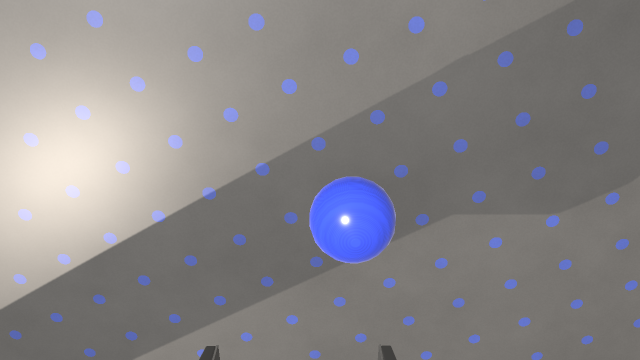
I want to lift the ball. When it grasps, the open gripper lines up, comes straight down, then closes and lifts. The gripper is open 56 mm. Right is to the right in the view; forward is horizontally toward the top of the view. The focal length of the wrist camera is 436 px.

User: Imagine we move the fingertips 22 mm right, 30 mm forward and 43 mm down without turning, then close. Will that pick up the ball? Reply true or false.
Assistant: true
